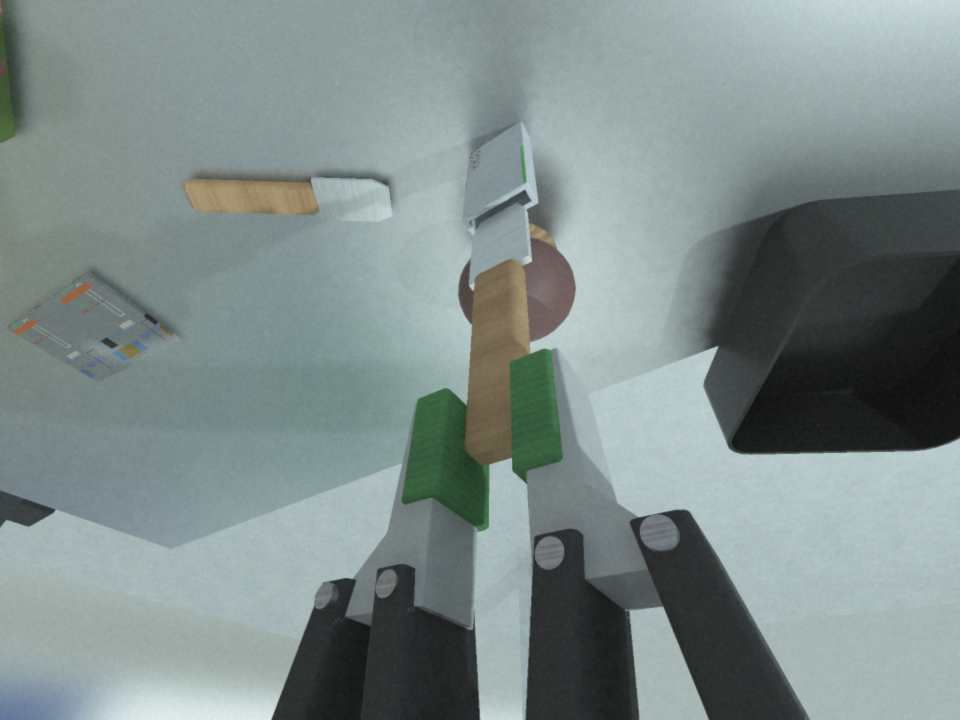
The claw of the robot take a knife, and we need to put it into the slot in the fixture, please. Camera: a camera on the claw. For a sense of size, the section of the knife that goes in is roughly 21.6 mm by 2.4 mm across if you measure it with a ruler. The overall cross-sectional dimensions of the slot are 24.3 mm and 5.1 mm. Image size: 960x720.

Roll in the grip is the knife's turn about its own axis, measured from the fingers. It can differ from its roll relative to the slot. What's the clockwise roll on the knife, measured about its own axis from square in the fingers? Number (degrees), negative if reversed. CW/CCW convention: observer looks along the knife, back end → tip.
0
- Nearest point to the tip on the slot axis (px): (499, 213)
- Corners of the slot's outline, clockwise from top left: (468, 222), (525, 189), (531, 201), (475, 232)
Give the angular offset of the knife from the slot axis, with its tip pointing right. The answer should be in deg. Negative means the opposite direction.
0
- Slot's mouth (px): (499, 212)
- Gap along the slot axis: 1 mm
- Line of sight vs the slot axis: 28°
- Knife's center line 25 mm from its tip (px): (499, 251)
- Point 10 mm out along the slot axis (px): (499, 225)
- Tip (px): (499, 213)
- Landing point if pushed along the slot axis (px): (499, 212)
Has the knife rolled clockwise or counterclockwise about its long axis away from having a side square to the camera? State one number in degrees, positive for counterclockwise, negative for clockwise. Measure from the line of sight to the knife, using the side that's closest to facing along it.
30
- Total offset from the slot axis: 0 mm
